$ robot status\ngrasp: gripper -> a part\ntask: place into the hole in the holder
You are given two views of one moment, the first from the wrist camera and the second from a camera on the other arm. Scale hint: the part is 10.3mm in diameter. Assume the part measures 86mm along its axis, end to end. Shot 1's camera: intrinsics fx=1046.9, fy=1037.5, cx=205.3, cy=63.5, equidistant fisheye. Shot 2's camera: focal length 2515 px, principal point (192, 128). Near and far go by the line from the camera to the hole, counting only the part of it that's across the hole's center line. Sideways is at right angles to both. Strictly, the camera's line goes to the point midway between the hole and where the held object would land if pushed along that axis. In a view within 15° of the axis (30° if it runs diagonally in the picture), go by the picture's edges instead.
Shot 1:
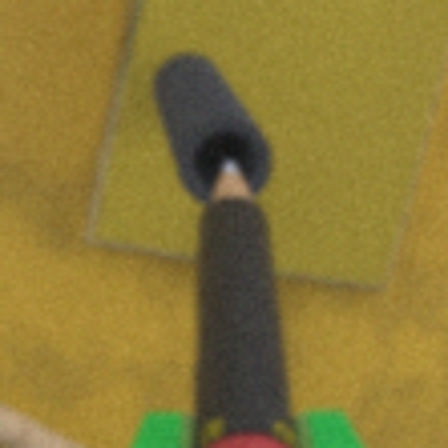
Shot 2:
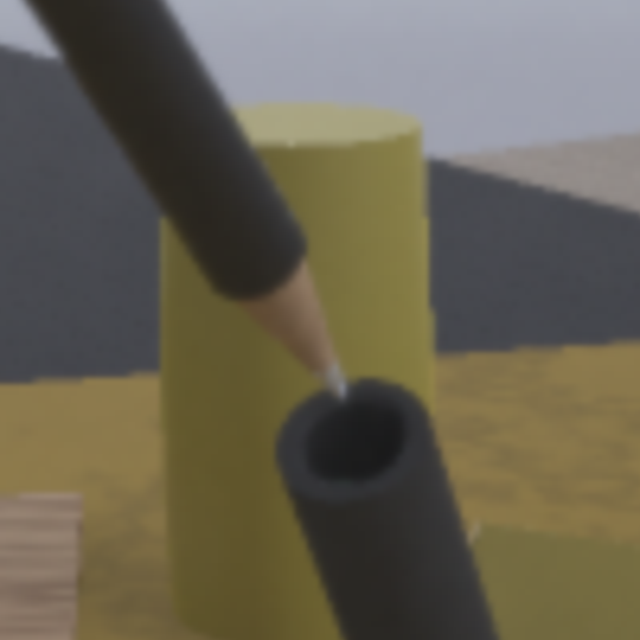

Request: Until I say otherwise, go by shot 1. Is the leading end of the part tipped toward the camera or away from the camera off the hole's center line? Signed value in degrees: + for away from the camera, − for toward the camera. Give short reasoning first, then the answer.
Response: Leading end at (229, 165)
50 mm back along its center line: (238, 326)
If it were straight, that would be at (286, 277)
The difference has a component of 25.5 px away from the camera
At about 7.63 px/mm, that's 25.5 / 7.63 = 3.3 mm
Its back end leans asin(3.3 / 50) = 4° that way, so its leading end points toward the camera
So: -4
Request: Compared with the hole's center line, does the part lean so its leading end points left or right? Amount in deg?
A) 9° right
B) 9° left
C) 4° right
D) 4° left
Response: A
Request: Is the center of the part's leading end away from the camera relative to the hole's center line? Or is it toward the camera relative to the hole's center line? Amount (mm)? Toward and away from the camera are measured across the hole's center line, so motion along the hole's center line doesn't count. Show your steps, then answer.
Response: Shot 1: leading end at (229, 165), hole at (225, 163)
Shot 2: leading end at (341, 394), hole at (352, 438)
Let g be the gap along the axis, d the offset away from shot 1's camera, and s the offset to the right in shot 1
s ≈ 0.5 mm
In shot 1 it looks 0.6 mm out along the axis: 0.29 g + 0.96 d = 0.6
In shot 2 it looks 4.5 mm out along the axis: 0.69 g - 0.72 d + 0.05 s = 4.5
Solving: g = 5.4 mm, d = -1.0 mm
So: 1.0 mm toward
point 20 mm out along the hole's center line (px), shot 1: (242, 198)
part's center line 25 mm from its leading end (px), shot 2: (248, 244)
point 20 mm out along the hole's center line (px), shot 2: (305, 301)
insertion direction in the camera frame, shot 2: [0.27, 0.73, 0.62]
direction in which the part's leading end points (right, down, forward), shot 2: [0.39, 0.63, 0.67]
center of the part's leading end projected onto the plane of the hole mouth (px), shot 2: (354, 430)
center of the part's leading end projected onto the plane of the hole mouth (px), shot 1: (225, 157)
